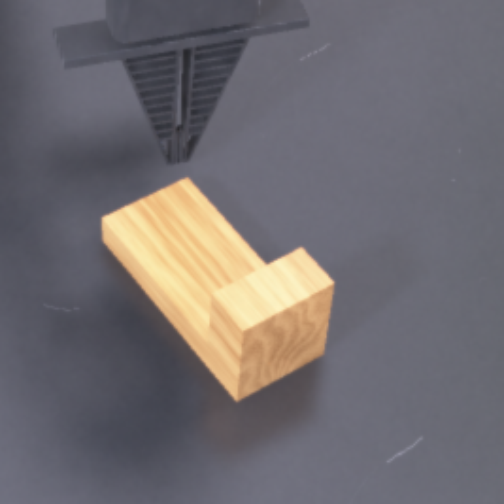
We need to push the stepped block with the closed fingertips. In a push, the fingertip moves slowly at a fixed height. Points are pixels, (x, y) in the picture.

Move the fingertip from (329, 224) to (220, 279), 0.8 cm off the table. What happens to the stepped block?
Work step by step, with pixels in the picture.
In the picture, it goes mostly left.
The center of mass is at (229, 293). Projected to the push's height, it's at (228, 304).
The push's line passes above the center of mass.
Pushing left, above the center of mass, turns it counterclockwise.
Answer: It slides, and turns counterclockwise by about 25° (seen from above).
